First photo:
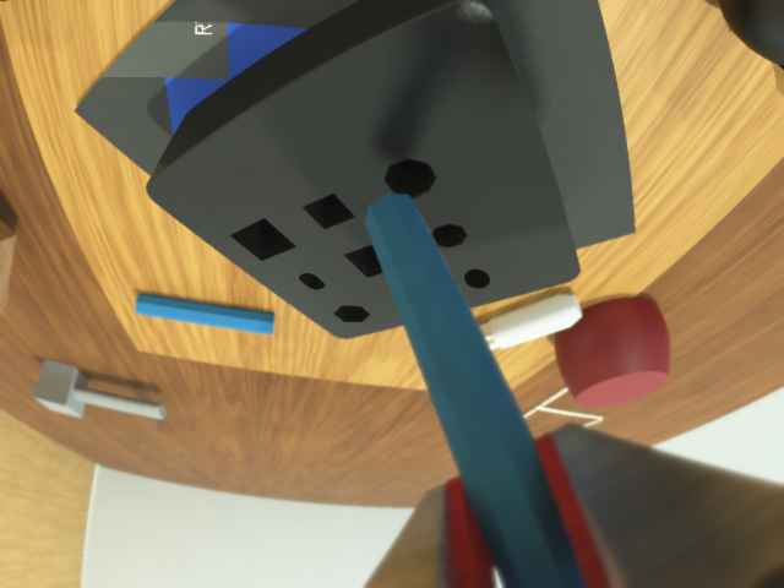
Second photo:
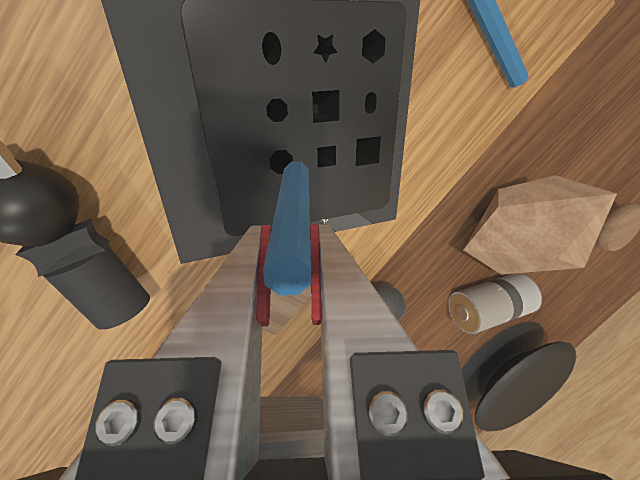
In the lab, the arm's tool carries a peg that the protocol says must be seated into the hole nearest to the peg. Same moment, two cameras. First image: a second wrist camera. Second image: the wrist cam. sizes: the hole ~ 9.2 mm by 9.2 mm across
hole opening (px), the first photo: [410, 179]

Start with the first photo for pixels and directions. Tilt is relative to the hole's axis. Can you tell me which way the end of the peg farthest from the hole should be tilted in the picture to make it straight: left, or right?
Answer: Left

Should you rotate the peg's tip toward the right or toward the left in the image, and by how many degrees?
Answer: Toward the right, 16°
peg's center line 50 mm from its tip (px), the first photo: [515, 497]
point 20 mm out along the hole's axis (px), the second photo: [296, 178]
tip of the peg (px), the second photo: [296, 173]
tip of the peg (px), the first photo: [391, 215]

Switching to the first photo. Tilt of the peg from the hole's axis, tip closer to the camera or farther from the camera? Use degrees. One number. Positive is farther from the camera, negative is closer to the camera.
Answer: 9
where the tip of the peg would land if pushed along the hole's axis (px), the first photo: [391, 178]
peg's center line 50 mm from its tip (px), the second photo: [290, 242]
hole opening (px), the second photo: [281, 162]
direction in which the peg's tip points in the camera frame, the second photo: [-0.03, -0.49, 0.87]

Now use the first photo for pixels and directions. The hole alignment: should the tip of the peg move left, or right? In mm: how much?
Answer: right, 3 mm

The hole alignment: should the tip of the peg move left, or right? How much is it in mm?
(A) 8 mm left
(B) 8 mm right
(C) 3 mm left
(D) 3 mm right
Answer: D
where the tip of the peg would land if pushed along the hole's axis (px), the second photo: [289, 166]
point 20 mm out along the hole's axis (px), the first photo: [412, 263]

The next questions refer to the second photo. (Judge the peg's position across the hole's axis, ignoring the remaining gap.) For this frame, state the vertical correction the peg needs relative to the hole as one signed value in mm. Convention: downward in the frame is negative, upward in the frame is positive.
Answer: +2 mm

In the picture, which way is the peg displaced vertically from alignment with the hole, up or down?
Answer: Down
